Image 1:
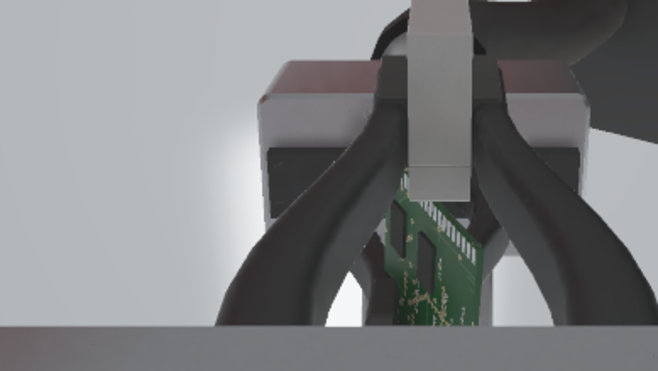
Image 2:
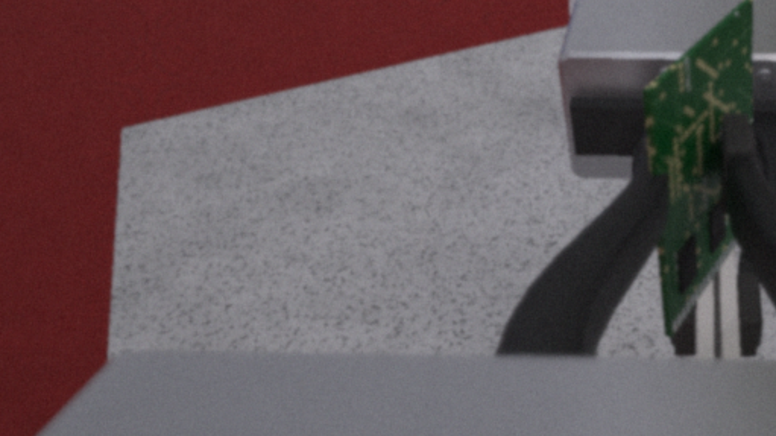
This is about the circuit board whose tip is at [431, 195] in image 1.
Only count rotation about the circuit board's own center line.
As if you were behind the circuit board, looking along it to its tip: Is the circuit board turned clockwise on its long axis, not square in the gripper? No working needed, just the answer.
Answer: yes
